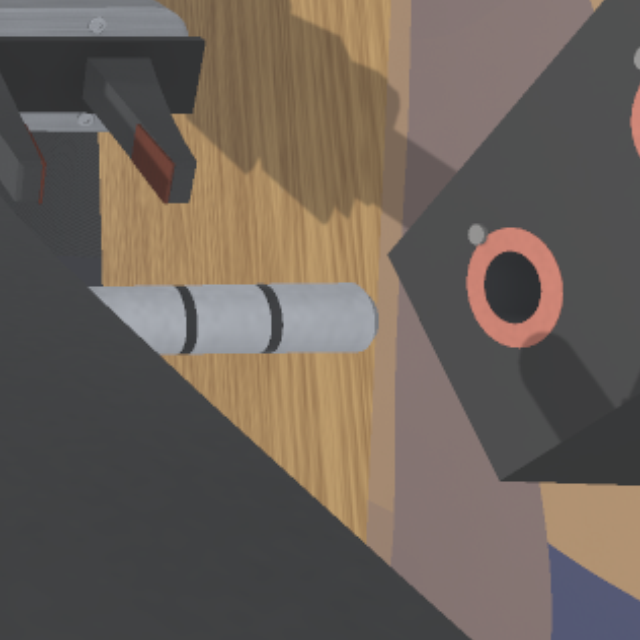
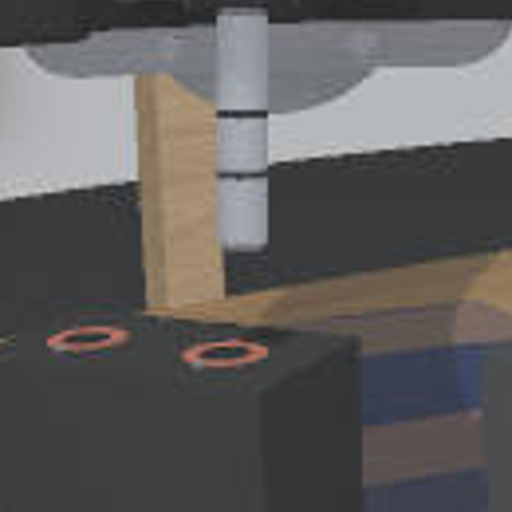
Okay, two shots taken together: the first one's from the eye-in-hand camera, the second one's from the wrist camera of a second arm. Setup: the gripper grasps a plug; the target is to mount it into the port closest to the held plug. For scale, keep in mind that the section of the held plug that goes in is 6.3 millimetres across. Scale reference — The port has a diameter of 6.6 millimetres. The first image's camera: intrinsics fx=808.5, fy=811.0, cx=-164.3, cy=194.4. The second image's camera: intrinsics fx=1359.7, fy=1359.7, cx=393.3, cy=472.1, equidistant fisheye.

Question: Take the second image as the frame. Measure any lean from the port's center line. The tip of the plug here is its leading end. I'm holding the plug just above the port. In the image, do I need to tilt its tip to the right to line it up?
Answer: Yes

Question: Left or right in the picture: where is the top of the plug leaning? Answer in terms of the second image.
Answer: Right

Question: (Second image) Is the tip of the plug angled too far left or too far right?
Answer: Too far left

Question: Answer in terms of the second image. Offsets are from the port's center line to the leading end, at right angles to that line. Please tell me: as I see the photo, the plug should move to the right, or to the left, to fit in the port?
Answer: To the left

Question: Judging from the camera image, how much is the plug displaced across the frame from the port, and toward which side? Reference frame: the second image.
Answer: 3 mm toward the right

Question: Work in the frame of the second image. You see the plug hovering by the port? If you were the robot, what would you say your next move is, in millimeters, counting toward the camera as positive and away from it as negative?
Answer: +1 mm

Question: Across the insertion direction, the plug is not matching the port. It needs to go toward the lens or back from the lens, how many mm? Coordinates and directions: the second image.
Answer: Toward the lens, 1 mm.

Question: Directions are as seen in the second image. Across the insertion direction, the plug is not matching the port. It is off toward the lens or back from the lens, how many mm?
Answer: Back from the lens, 1 mm.
